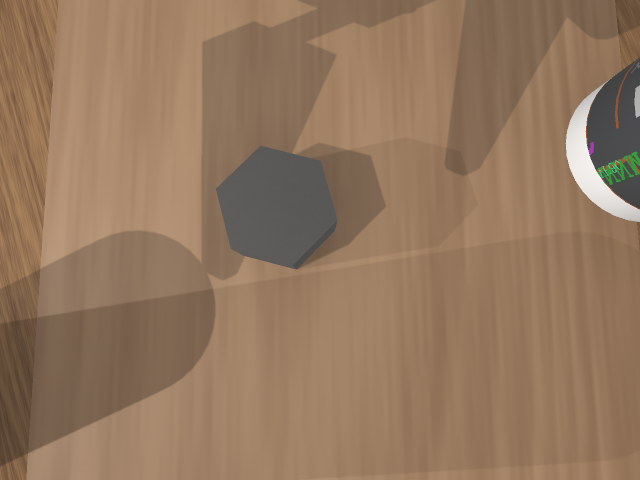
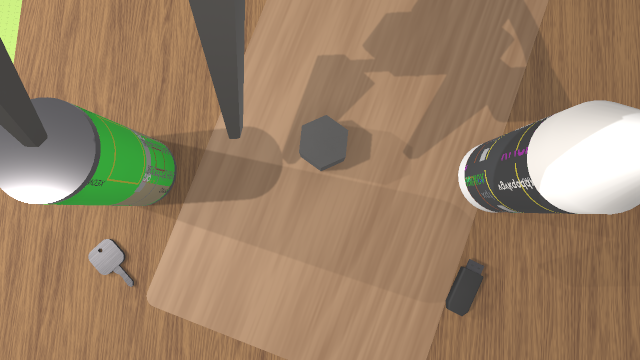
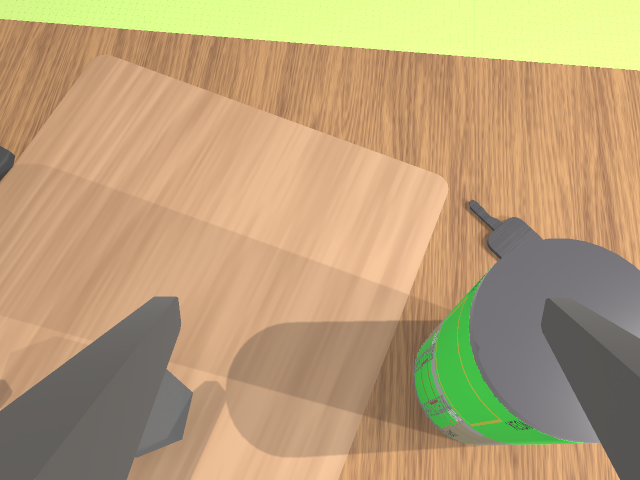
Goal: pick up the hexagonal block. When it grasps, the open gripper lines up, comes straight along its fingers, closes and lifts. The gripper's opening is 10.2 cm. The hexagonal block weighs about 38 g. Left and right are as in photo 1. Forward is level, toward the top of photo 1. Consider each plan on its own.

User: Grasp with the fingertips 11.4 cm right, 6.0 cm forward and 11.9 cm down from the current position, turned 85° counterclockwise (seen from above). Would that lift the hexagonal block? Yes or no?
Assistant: No

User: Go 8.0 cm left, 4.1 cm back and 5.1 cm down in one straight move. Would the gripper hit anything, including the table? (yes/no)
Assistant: yes

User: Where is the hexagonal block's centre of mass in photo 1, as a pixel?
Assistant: (279, 211)

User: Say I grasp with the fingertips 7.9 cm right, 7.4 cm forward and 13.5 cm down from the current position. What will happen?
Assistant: It slips out as the fingers close.

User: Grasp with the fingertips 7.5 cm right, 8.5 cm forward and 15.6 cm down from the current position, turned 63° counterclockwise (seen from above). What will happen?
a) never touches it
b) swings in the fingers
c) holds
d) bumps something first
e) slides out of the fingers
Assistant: d

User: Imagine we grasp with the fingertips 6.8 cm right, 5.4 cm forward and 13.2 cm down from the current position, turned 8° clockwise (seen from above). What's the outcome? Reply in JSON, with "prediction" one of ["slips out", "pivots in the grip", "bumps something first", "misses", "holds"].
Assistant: {"prediction": "holds"}

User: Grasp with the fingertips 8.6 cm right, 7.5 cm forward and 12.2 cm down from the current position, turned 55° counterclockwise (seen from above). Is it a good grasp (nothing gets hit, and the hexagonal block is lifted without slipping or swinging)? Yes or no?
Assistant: Yes

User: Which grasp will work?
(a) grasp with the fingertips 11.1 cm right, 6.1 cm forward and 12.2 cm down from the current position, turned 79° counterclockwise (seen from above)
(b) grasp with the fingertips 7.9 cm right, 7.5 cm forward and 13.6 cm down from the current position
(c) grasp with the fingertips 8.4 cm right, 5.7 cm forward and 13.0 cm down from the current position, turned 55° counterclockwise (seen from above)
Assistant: (c)

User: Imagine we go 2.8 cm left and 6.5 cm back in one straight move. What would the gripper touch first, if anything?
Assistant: Nothing

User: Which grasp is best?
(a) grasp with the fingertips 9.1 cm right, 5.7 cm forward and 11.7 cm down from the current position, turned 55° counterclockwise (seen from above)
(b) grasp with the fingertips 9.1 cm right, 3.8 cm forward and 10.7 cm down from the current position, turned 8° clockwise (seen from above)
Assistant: (a)

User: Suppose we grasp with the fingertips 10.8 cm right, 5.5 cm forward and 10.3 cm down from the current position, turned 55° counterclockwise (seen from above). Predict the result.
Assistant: The fingers miss it, and close on air.

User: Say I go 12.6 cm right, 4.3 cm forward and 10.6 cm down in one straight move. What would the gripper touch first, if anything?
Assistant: Nothing

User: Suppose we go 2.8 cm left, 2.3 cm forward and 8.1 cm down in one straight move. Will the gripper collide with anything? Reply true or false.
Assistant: true
